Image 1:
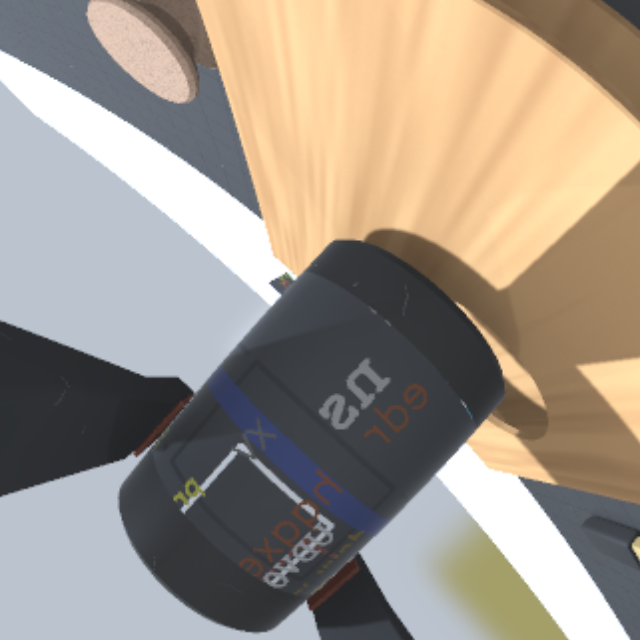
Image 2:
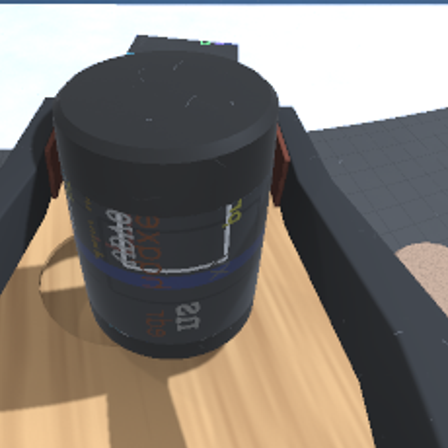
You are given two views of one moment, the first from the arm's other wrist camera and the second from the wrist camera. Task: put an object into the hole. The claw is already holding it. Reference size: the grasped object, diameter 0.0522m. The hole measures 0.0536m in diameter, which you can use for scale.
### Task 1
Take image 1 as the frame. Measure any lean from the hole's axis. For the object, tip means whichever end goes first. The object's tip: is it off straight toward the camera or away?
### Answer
Toward, by 5°.
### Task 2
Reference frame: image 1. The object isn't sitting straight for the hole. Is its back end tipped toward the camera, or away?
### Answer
Away
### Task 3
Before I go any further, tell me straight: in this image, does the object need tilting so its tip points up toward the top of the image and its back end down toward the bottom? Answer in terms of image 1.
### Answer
No
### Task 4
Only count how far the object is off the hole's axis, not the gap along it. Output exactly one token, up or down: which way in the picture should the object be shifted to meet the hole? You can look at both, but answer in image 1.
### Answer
down
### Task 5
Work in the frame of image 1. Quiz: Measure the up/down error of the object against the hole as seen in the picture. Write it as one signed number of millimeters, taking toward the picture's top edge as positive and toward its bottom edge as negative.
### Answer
+16 mm
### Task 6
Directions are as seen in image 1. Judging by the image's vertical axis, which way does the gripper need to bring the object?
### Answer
Down
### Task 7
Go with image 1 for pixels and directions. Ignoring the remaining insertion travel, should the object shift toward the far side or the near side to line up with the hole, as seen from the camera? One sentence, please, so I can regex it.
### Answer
It should shift toward the far side.
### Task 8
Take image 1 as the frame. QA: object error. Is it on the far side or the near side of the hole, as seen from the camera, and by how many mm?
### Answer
Near side, 13 mm
